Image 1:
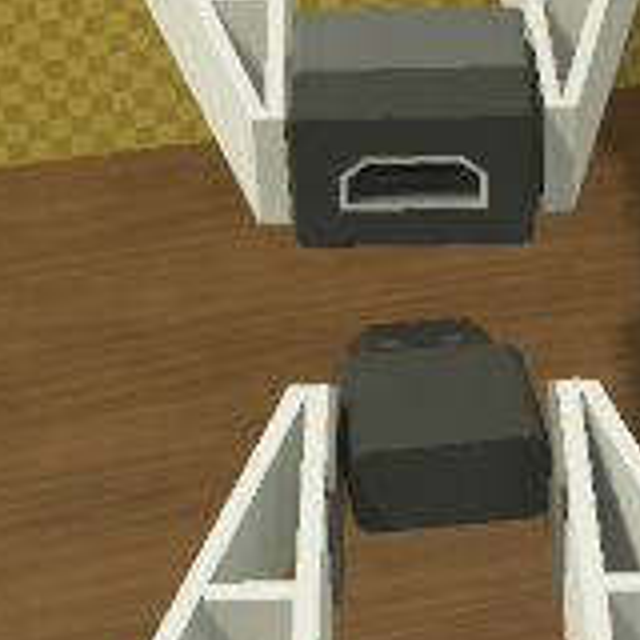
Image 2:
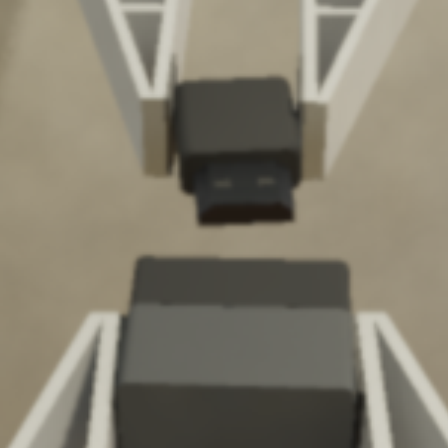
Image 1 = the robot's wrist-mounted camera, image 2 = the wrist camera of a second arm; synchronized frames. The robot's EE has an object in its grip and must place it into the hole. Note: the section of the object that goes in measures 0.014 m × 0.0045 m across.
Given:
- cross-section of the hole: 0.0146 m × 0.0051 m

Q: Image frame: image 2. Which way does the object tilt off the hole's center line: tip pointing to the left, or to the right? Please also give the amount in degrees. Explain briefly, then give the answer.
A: Tip at [246, 214]
20 mm back along its center line: [235, 125]
If it were straight, that would be at [250, 139]
The difference has a component of 15.4 px to the left
At about 6.61 px/mm, that's 15.4 / 6.61 = 2.3 mm
Its rear end leans asin(2.3 / 20) = 7° that way, so its tip points to the right
Answer: right, 7°
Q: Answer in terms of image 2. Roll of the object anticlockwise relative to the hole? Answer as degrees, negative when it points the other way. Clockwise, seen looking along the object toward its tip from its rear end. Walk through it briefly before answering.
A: Across its tip, its midline runs from [197, 216] to [295, 212]
Matched to the hole, that would run from [197, 216] to [295, 212]
So it's rolled about 0°
Answer: 0
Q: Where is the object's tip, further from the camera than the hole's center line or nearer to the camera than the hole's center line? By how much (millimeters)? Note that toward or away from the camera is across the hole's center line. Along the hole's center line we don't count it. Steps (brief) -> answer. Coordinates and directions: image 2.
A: Image 2: tip at [246, 214], hole at [241, 309]
Image 1: tip at [416, 339], hole at [413, 183]
Let g be the gap along the axis, d the offset away from image 2's camera, and s the offset to the right in image 2
s ≈ 0.1 mm
In image 2 it looks 13.5 mm out along the axis: 0.62 g - 0.78 d = 13.5
In image 1 it looks 15.4 mm out along the axis: 0.54 g + 0.84 d + 0.03 s = 15.4
Solving: g = 24.8 mm, d = 2.4 mm
Answer: further, 2.4 mm
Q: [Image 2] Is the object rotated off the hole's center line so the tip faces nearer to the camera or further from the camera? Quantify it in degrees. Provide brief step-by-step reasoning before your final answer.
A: Tip at [246, 214]
20 mm back along its center line: [235, 125]
If it were straight, that would be at [250, 139]
The difference has a component of 13.8 px nearer to the camera
At about 5.7 px/mm, that's 13.8 / 5.7 = 2.4 mm
Its rear end leans asin(2.4 / 20) = 7° that way, so its tip points further from the camera
Answer: further, 7°
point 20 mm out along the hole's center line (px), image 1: [415, 290]
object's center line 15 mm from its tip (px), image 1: [436, 419]
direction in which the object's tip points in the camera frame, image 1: [-0.13, -0.53, 0.84]
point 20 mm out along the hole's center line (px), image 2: [245, 219]
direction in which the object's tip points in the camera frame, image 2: [0.08, 0.73, -0.68]
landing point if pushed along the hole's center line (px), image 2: [241, 325]
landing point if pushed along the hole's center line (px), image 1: [414, 202]
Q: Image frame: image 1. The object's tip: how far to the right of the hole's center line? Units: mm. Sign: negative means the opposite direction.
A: 0.0
